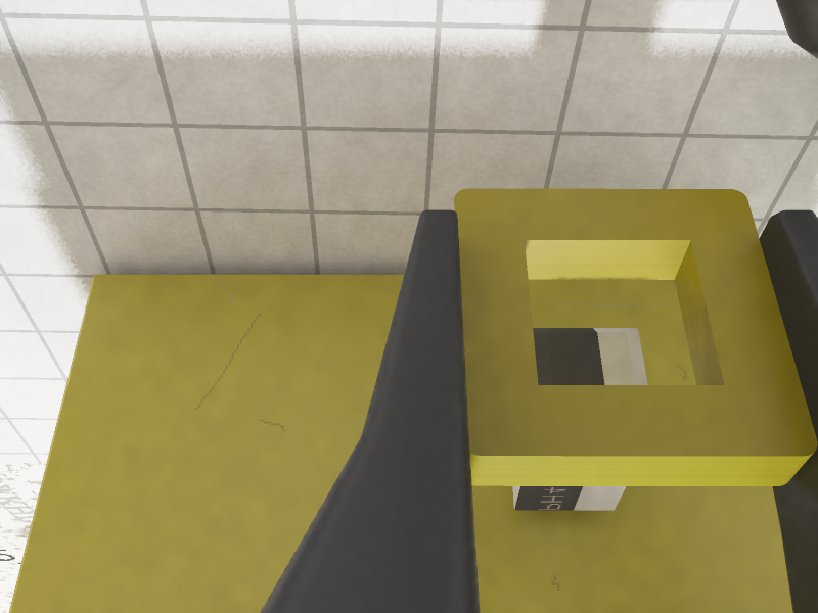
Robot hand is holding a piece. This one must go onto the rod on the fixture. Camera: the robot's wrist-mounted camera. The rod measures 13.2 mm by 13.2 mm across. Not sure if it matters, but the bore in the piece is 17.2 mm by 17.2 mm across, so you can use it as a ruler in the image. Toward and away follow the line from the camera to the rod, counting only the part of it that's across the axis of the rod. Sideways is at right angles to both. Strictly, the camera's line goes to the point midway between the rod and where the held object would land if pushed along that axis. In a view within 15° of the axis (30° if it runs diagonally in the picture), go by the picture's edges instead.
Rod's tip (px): [591, 367]
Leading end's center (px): [605, 346]
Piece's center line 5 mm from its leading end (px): [615, 319]
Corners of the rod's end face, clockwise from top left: [546, 332], [626, 332], [638, 403], [554, 403]
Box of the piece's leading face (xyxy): [451, 229, 793, 487]
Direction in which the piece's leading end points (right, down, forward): [0.00, 0.57, 0.82]
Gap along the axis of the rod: 7.4 mm
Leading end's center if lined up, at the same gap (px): [603, 331]
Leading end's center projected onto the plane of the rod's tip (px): [593, 381]

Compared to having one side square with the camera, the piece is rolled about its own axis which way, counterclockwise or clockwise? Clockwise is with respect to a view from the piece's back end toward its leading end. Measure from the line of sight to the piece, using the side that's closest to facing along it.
Counterclockwise

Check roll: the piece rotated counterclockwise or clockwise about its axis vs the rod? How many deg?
0°

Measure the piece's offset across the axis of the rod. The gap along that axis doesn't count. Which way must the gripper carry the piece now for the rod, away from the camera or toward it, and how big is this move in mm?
Away from the camera, 1.7 mm.
